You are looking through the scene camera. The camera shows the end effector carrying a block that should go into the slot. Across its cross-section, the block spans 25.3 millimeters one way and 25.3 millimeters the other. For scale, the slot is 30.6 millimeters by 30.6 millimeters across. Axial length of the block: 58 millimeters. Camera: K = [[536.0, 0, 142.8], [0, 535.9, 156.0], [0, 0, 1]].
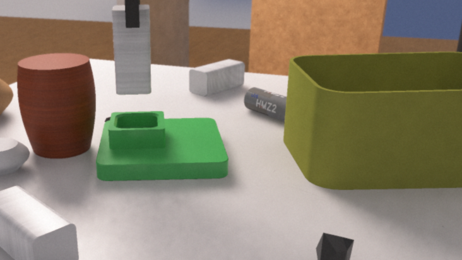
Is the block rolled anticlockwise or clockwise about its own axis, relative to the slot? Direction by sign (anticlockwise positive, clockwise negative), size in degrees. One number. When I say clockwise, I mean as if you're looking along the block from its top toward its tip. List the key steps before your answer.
Across its tip, its midline runs from (116,90) to (151,89)
Matched to the slot, that would run from (116,90) to (151,89)
So it's rolled about 0°
Answer: 0
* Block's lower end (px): (134,89)
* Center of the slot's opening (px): (137,120)
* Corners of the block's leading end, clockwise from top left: (117,85), (151,84), (151,94), (115,95)
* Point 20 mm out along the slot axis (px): (136,94)
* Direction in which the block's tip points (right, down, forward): [0.03, 0.92, 0.40]
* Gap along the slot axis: 23.7 mm
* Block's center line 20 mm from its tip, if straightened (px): (133,62)
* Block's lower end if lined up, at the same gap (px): (136,89)
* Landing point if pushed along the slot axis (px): (135,120)
